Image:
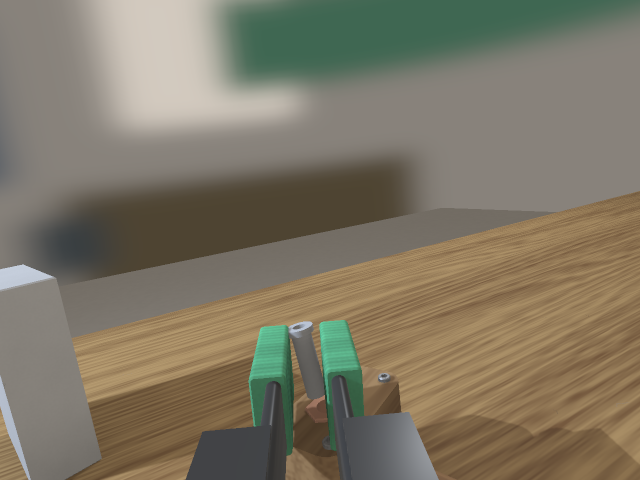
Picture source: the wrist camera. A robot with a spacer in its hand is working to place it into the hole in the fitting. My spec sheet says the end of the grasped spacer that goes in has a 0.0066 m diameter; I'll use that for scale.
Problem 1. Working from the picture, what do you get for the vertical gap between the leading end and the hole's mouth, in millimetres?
4.3
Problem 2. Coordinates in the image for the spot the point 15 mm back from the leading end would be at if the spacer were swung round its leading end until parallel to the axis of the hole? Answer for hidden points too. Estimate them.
(311, 351)
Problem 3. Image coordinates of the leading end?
(316, 393)
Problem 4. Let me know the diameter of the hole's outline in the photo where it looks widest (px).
23
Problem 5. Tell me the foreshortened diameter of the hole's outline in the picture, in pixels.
14
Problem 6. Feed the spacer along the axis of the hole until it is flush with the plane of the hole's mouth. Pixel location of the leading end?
(318, 405)
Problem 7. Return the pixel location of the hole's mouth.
(328, 405)
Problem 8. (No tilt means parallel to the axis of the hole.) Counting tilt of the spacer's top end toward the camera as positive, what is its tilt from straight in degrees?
-5°
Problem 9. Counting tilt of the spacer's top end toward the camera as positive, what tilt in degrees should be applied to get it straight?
5°
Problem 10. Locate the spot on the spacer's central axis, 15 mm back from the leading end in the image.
(305, 350)
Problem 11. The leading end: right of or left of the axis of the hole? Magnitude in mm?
3.1 mm left
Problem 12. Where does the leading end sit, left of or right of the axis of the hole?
left
